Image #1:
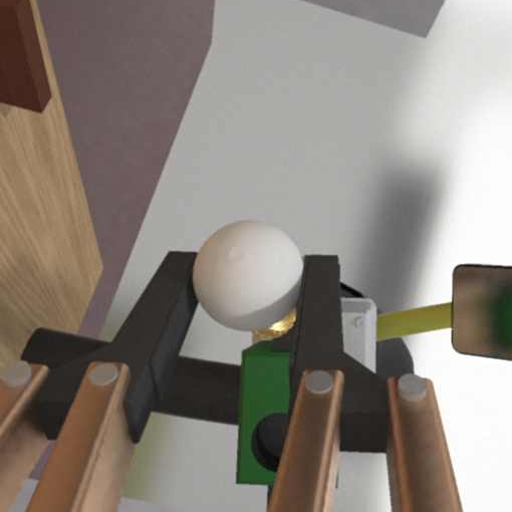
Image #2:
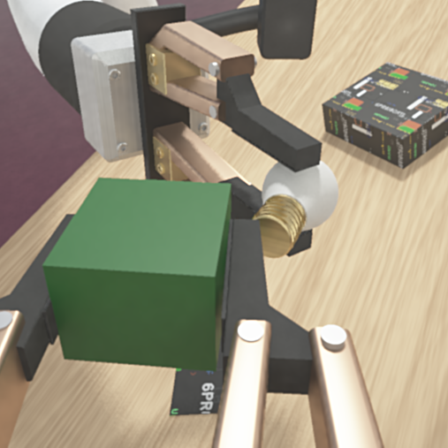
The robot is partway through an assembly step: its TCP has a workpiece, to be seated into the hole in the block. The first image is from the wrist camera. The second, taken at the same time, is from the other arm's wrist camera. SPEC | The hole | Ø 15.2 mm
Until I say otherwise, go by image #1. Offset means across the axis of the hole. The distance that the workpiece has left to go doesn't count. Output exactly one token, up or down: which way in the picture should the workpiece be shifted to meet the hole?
down
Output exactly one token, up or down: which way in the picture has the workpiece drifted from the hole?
up
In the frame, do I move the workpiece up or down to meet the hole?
down
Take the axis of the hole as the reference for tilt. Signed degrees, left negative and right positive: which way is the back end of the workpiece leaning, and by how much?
-2°
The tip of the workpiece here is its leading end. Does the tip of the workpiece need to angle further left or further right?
Further left
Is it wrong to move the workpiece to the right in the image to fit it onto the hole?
No
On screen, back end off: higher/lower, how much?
Higher, 19°
